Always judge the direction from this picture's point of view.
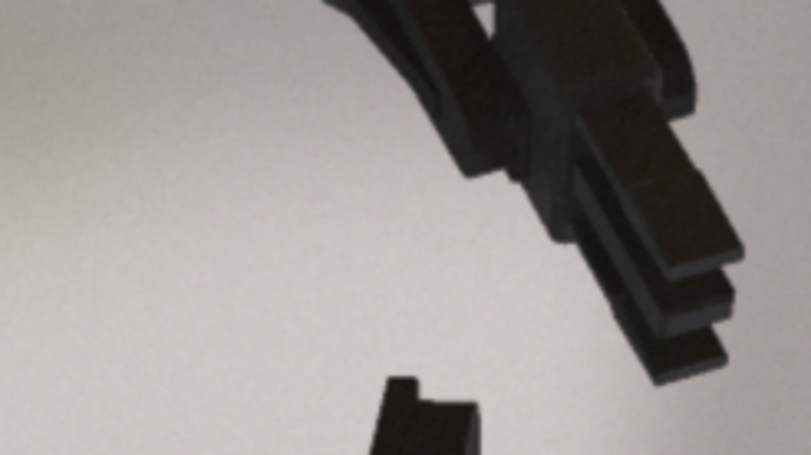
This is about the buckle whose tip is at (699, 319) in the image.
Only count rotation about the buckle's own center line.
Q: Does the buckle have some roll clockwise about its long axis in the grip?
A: yes
